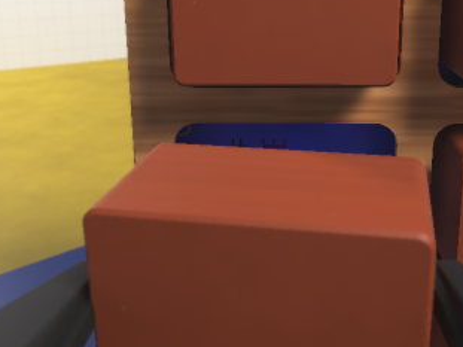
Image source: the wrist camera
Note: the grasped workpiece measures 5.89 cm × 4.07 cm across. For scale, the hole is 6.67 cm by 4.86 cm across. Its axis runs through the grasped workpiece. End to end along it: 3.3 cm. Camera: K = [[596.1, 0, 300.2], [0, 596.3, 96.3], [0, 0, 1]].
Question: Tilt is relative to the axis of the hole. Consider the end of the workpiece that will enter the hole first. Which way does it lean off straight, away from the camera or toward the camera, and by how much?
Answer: Toward the camera, 3°
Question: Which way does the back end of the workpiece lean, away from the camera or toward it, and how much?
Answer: Away from the camera, 3 degrees.
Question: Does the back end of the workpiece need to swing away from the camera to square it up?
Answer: No
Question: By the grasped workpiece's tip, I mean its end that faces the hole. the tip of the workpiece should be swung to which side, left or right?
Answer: left
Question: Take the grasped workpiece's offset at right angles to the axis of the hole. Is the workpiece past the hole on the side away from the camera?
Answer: No
